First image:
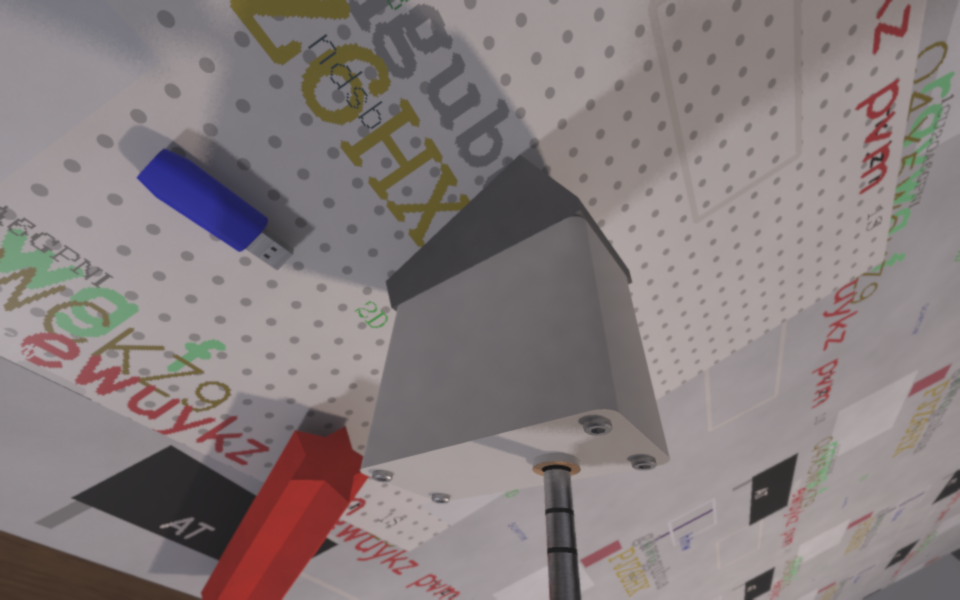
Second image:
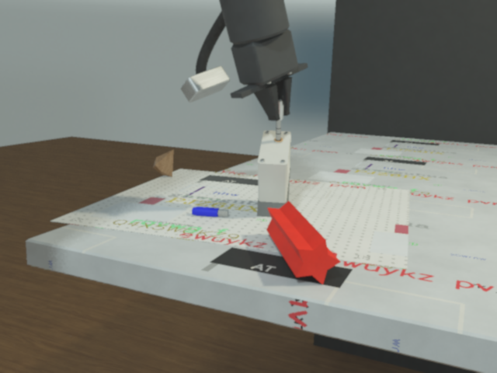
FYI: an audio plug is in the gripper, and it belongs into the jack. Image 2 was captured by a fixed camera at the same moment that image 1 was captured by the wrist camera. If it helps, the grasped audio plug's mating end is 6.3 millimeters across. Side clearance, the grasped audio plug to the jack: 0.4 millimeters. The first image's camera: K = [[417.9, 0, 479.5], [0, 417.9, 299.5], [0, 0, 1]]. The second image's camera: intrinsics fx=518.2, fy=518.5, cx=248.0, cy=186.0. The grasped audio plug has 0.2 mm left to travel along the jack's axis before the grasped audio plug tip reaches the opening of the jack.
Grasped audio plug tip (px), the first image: [556, 469]
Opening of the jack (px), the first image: [556, 469]
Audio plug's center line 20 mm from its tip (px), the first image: [563, 569]
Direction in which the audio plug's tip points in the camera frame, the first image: [0.05, -0.77, 0.64]
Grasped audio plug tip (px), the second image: [278, 139]
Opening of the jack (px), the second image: [278, 139]
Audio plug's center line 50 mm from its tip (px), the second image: [278, 103]
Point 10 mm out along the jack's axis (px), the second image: [278, 132]
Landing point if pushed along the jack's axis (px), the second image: [278, 139]
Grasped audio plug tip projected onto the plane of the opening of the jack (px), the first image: [556, 469]
